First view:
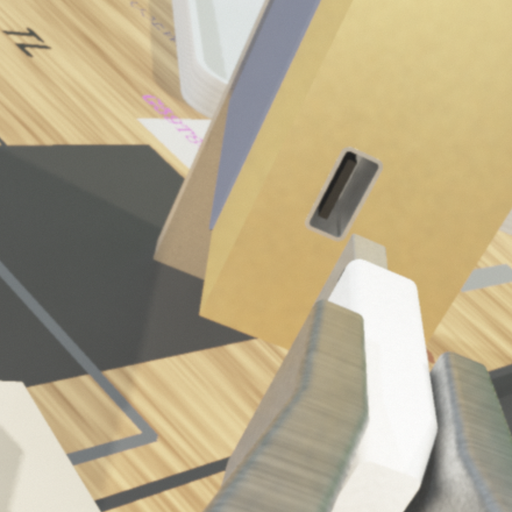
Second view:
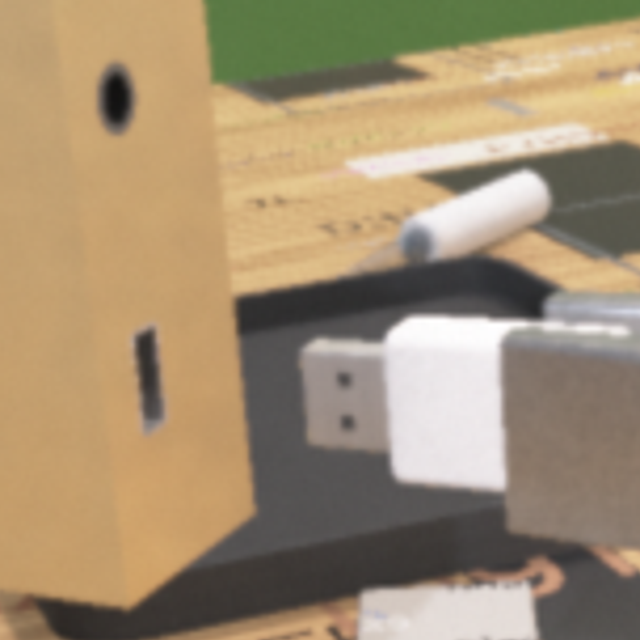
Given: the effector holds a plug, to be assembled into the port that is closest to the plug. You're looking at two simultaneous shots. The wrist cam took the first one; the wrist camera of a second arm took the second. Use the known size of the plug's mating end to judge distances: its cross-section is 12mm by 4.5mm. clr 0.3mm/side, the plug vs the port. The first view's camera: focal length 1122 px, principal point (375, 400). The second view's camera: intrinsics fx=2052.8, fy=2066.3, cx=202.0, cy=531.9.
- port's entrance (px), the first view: (343, 195)
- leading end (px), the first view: (347, 278)
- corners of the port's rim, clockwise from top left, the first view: (347, 149), (380, 164), (340, 238), (307, 224)
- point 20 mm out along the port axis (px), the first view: (347, 265)
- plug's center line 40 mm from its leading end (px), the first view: (358, 491)
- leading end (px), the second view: (312, 392)
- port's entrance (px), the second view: (149, 379)
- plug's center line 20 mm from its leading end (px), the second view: (465, 404)
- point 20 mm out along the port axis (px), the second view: (289, 390)
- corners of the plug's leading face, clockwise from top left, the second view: (299, 349), (316, 338), (324, 433), (307, 445)
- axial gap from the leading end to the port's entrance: 23 mm
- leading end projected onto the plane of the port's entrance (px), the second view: (149, 379)
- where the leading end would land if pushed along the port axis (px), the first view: (343, 195)
